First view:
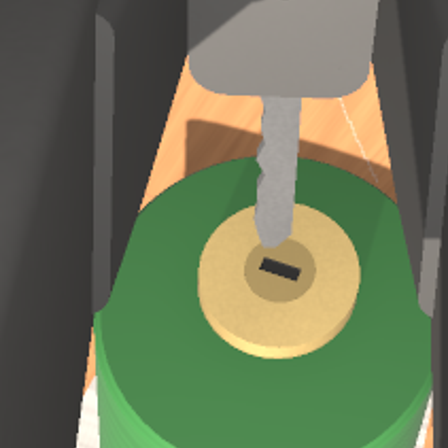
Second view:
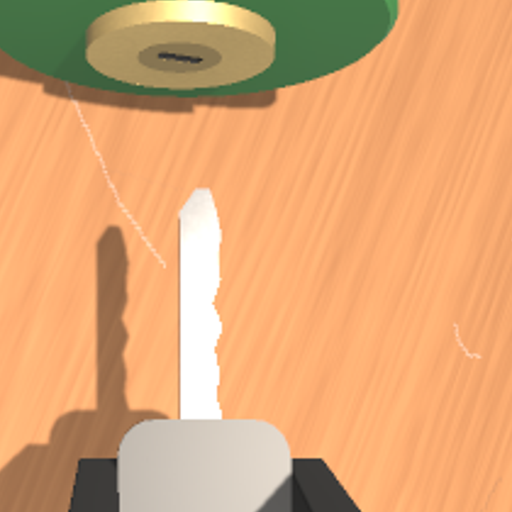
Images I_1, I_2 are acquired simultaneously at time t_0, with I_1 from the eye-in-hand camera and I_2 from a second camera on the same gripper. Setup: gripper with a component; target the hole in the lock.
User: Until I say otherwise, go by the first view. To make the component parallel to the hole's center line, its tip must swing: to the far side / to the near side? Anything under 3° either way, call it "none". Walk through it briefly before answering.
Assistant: Tip at (269, 241)
30 mm back along its center line: (278, 90)
If it were straight, that would be at (286, 92)
The difference has a component of 1.4 px to the far side
At about 5.74 px/mm, that's 1.4 / 5.74 = 0.2 mm
Its rear end leans asin(0.2 / 30) = 0° that way
=> none
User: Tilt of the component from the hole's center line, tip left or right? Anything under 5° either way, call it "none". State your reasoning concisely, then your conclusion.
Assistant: Tip at (269, 241)
30 mm back along its center line: (278, 90)
If it were straight, that would be at (286, 92)
The difference has a component of 7.9 px left
At about 7.84 px/mm, that's 7.9 / 7.84 = 1.0 mm
Its rear end leans asin(1.0 / 30) = 2° that way, so its tip points right
=> none
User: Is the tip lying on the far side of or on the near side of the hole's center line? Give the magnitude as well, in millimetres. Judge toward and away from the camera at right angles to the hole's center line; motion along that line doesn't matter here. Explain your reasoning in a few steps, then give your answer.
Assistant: The first view: tip at (269, 241), hole at (280, 269)
The second view: tip at (201, 190), hole at (179, 57)
Let g be the gap along the axis, d the offset away from the first view's camera, and s the offset to the right in the first view
s ≈ -2.1 mm
In the first view it looks 3.5 mm out along the axis: 0.57 g + 0.82 d + 0.01 s = 3.5
In the second view it looks 16.7 mm out along the axis: 0.94 g + 0.34 d - 0.04 s = 16.7
Solving: g = 21.5 mm, d = -10.7 mm
=> 10.7 mm to the near side
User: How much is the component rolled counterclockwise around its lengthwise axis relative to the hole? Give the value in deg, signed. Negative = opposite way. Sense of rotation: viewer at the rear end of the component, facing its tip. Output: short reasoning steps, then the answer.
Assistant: Across its tip, its midline runs from (263, 241) to (276, 241)
Matched to the hole, that would run from (263, 240) to (275, 243)
So it's rolled about 18° counterclockwise
=> +18
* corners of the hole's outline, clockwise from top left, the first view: (264, 256), (301, 269), (296, 281), (258, 269)
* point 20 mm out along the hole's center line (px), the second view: (175, 195)
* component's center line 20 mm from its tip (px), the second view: (202, 341)
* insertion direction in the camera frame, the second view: [0.03, -1.00, 0.06]
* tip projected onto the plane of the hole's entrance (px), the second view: (206, 30)
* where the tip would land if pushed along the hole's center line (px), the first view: (260, 329)
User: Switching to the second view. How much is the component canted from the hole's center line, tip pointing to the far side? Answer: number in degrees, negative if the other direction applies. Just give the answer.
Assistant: -1
